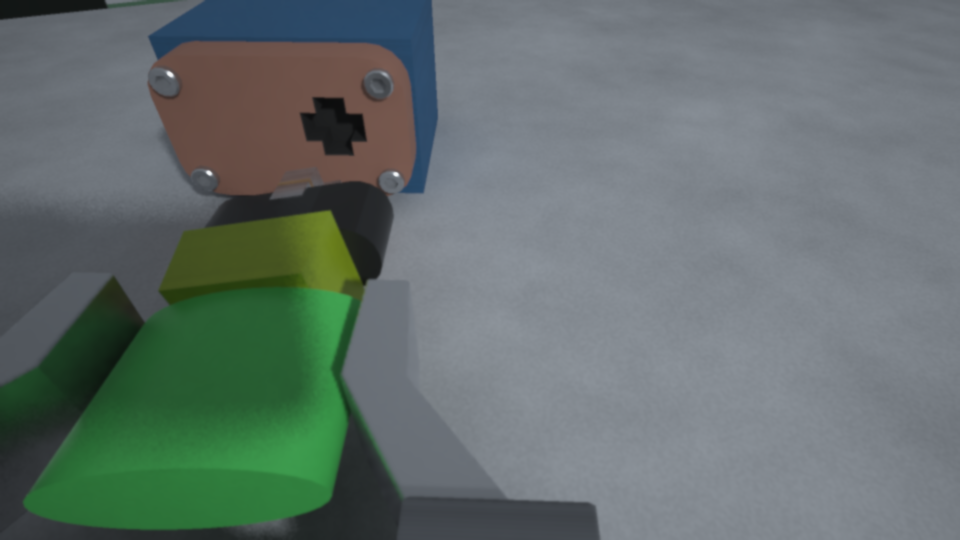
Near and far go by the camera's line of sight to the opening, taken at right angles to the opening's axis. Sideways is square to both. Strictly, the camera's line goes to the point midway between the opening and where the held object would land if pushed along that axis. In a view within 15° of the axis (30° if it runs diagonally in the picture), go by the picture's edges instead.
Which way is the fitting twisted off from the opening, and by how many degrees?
Counterclockwise, 10°
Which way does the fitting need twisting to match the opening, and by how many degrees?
Clockwise, 10°
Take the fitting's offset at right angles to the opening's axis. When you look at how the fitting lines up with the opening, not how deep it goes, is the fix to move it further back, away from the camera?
No
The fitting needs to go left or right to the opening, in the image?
Left
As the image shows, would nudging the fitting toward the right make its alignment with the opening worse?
Yes
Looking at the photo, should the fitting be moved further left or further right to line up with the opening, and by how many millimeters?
Further left, 3 mm
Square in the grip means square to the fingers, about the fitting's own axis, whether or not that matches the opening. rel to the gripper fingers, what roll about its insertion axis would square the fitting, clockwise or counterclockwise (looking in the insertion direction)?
clockwise
